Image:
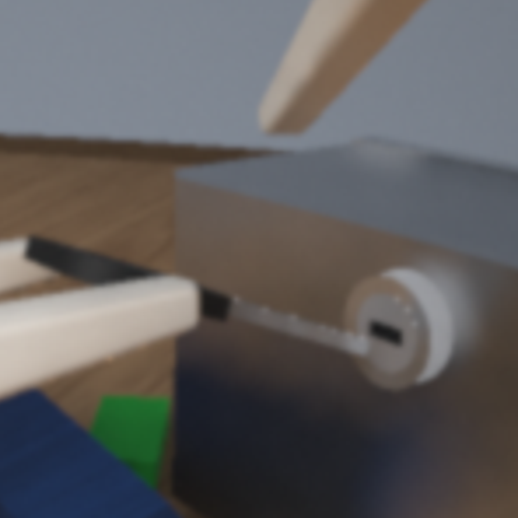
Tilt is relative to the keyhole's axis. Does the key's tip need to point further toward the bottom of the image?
No
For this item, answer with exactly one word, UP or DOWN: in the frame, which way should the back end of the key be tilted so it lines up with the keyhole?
DOWN
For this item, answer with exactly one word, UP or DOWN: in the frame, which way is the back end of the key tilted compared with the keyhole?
UP
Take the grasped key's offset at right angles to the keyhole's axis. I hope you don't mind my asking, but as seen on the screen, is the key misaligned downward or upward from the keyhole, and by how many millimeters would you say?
Downward, 1.0 mm
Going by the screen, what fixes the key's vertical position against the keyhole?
Bring it higher
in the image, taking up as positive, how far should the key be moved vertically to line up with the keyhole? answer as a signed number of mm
+1.0 mm
